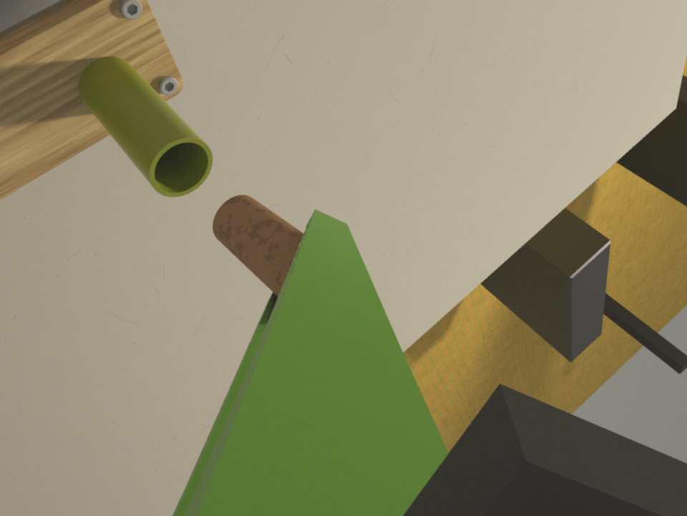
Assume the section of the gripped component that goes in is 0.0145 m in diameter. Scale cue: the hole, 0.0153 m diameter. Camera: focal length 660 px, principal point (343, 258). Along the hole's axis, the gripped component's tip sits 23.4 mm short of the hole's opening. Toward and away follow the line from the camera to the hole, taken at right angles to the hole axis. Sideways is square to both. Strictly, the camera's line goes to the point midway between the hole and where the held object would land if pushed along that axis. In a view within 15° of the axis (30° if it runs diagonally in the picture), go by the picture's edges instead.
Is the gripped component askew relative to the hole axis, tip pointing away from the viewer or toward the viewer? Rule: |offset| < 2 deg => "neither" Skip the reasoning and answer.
away
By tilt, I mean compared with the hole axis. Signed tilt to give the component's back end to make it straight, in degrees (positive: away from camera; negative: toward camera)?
+5°
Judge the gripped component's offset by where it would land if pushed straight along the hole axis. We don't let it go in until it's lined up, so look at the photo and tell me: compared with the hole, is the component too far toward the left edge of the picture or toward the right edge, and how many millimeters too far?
Toward the right edge, 2 mm
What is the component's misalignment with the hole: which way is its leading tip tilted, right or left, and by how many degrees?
Left, 6 degrees
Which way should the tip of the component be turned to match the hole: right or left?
Right
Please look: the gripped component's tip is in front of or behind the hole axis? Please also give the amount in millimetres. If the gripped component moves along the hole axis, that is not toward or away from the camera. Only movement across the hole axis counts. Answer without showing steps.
3 mm behind
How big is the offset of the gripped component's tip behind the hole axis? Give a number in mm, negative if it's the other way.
3
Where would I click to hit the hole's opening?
(182, 168)
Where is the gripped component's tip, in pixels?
(236, 219)
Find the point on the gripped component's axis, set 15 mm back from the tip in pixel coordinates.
(271, 248)
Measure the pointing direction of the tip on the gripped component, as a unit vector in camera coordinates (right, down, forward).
[-0.64, -0.48, 0.60]
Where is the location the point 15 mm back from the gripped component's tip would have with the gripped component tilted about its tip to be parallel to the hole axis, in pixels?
(268, 255)
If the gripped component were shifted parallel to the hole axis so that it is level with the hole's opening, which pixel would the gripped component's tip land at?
(192, 170)
